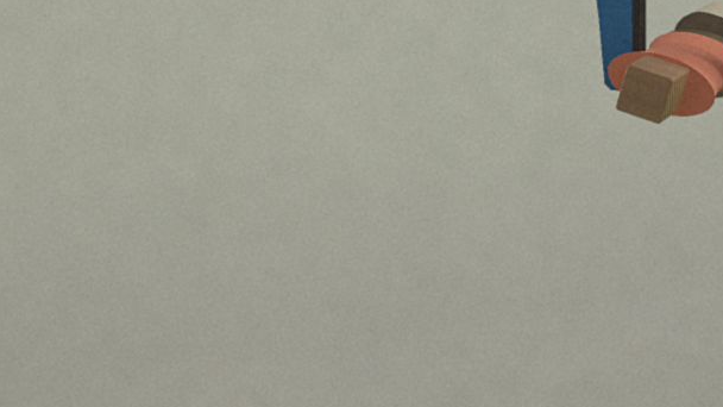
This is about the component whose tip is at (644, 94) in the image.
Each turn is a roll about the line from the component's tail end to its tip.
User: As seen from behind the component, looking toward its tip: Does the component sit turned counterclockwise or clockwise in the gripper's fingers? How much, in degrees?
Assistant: Counterclockwise, 17°

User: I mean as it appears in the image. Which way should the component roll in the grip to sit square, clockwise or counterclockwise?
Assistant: Counterclockwise

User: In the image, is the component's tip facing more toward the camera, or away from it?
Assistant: Toward

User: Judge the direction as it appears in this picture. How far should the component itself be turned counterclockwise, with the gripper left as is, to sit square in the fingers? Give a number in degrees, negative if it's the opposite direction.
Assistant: 17
